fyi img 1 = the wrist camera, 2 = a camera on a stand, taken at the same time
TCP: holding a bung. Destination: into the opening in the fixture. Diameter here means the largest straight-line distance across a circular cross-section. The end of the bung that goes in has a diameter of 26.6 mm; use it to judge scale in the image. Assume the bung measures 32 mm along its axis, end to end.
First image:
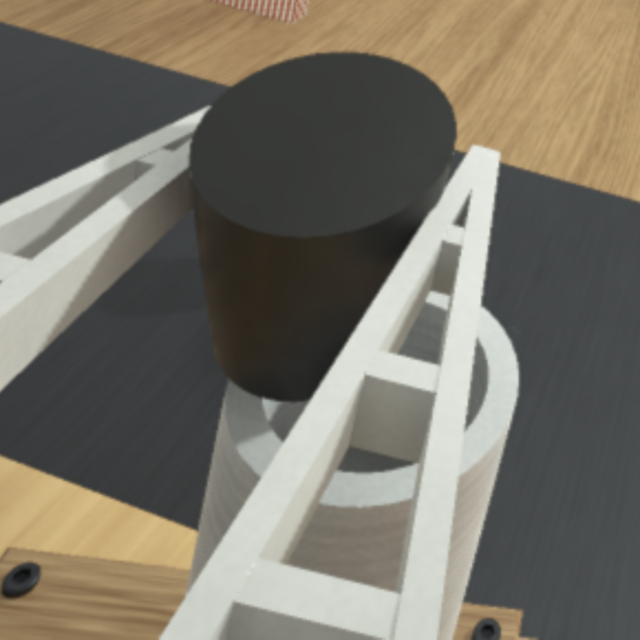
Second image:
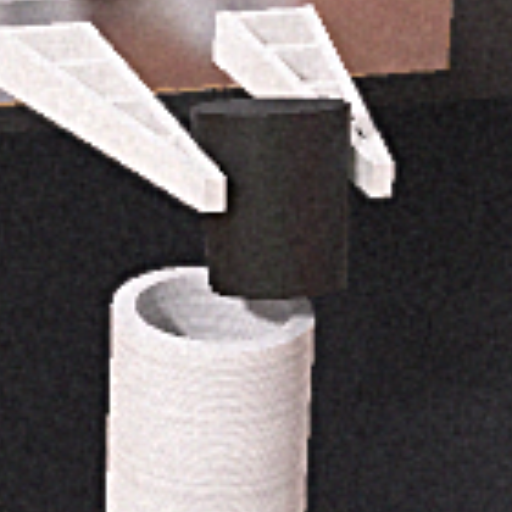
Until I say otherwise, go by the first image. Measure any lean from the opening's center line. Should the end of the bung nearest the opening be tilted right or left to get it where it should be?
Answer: left
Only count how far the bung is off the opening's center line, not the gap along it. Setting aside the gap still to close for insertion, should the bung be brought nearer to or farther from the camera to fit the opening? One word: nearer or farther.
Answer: nearer
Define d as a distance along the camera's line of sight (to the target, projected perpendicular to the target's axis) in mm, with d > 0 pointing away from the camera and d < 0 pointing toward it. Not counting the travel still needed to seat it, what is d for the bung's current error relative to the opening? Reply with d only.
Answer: 6.0
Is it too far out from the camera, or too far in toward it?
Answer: Too far out from the camera, 6.0 mm.
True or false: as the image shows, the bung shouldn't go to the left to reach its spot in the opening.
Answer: True
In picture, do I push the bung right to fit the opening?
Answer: Yes
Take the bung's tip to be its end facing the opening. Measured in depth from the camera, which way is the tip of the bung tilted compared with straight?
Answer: Away from the camera
